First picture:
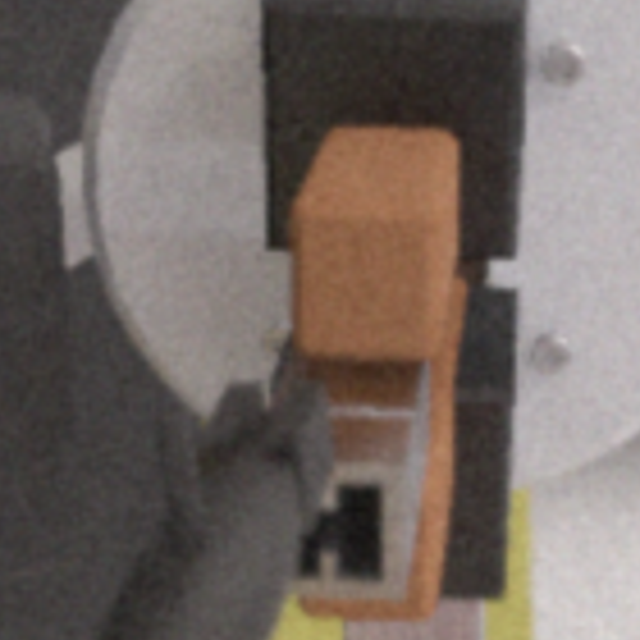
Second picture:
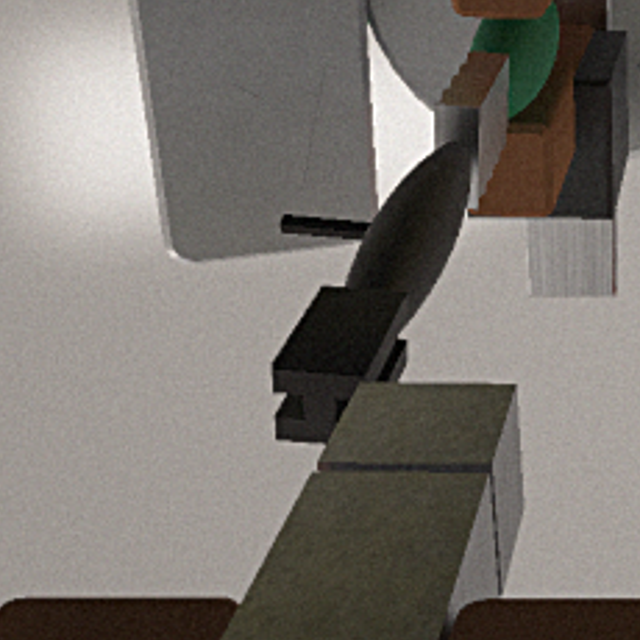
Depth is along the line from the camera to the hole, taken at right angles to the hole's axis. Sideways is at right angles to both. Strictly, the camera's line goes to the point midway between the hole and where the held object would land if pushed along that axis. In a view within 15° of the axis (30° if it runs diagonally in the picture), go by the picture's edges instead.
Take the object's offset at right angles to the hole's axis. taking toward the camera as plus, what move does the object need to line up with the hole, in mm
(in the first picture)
-8 mm
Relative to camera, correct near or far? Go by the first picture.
Far
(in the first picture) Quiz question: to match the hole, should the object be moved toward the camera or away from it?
Away from it
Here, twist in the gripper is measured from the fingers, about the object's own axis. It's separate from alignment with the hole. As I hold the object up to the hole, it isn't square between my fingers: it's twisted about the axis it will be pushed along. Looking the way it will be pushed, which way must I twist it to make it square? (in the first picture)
Clockwise
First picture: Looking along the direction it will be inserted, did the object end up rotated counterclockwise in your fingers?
Yes
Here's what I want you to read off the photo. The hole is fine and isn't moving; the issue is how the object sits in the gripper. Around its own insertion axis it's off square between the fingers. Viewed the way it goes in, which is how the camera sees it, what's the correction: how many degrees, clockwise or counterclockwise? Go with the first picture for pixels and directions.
5 degrees clockwise
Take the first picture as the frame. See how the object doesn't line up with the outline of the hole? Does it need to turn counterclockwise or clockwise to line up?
clockwise
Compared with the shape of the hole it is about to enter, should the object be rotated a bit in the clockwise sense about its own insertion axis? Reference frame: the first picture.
Yes
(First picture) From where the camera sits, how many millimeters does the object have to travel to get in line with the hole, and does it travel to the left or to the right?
5 mm, to the right
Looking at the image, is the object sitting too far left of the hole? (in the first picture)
Yes
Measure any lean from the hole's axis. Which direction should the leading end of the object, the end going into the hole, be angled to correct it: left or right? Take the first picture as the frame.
left
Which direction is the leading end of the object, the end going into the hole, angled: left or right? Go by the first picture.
right
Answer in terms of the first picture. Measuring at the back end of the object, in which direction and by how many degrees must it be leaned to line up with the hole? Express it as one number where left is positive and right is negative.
-2°
